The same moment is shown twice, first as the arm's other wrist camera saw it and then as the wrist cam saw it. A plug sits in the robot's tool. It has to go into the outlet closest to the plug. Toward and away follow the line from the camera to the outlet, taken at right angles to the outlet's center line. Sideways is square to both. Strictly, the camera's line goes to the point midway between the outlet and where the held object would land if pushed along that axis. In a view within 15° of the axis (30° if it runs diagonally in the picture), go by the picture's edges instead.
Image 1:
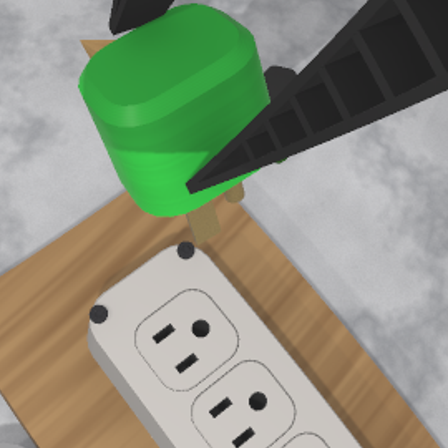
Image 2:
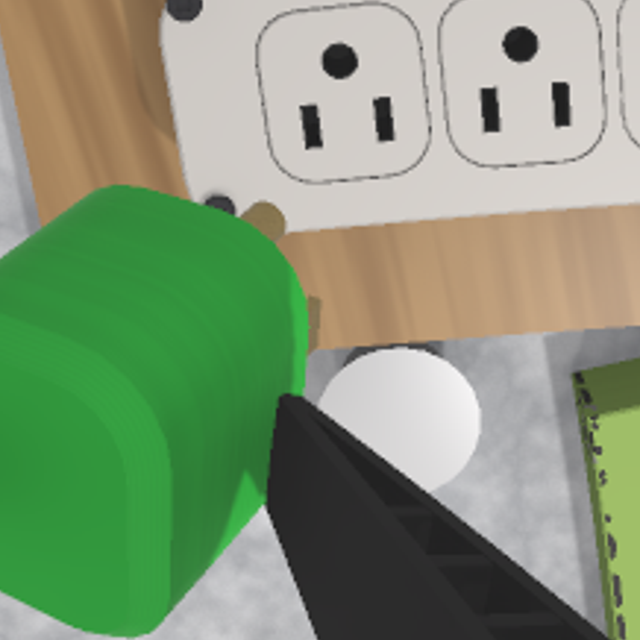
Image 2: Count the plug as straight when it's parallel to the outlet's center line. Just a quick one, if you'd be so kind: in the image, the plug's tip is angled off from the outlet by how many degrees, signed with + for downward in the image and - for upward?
-11°
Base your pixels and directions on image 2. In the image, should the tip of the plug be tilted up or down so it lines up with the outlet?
down
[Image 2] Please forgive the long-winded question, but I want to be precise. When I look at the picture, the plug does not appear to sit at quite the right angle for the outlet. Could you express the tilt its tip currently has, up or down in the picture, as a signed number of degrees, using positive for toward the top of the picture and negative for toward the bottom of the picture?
+11°
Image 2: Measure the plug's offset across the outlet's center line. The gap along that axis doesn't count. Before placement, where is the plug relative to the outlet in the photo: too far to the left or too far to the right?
It's too far to the left.
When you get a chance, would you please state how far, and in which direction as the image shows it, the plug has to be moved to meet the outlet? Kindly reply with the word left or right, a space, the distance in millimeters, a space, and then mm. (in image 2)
right 10.5 mm
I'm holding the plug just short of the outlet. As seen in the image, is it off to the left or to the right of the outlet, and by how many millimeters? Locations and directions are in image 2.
To the left, 10.5 mm
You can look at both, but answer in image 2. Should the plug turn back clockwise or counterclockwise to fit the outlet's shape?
counterclockwise
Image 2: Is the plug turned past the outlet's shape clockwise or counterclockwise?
clockwise
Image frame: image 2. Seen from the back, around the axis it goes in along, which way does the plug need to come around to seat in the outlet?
Counterclockwise
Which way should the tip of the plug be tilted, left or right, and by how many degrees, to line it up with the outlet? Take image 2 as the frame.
Left, 25 degrees
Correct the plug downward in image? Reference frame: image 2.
No
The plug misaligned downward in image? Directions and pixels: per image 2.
Yes
